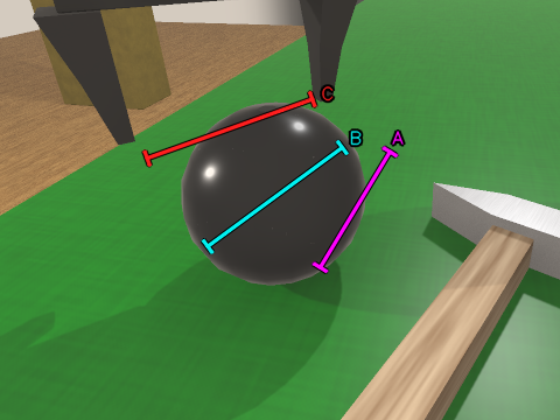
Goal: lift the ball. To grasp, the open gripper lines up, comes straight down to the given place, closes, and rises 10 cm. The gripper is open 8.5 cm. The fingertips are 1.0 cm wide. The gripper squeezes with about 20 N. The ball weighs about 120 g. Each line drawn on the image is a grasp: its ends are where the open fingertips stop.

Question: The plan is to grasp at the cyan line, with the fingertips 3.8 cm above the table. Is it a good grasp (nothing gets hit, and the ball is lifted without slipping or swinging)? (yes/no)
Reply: yes
